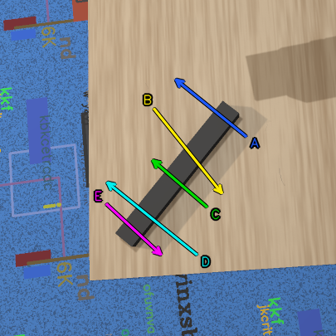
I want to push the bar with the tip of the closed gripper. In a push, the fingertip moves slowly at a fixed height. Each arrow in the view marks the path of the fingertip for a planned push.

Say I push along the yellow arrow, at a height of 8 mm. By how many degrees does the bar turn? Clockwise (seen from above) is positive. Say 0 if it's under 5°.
46

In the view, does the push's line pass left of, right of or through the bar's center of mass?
Right of it

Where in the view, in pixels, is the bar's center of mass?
(179, 172)

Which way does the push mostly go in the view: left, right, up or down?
down

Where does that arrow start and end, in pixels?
From (154, 109) to (221, 192)
